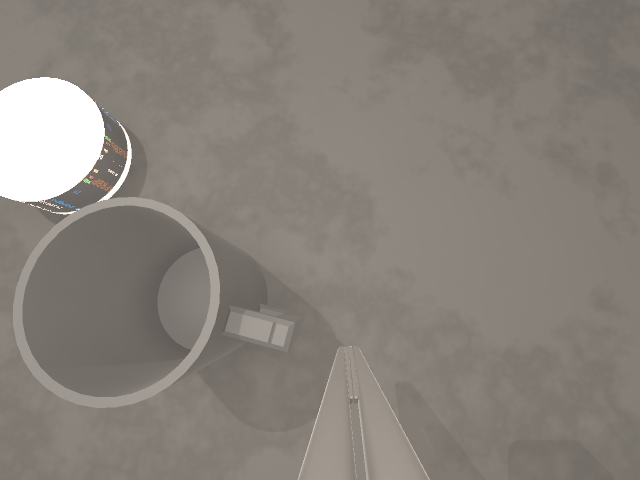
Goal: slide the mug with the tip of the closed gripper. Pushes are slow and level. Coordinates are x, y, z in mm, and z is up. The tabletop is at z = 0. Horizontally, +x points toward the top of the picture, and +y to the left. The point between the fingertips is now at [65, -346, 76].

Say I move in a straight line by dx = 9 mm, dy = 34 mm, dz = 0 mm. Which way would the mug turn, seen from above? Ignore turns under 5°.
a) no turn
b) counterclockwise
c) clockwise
a

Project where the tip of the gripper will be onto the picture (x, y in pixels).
[270, 327]

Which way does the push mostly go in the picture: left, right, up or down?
left

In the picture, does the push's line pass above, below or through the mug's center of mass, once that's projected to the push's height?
Through it

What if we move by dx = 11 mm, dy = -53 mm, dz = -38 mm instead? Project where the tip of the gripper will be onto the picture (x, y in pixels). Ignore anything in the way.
[438, 318]

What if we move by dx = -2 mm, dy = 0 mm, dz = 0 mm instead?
[348, 352]
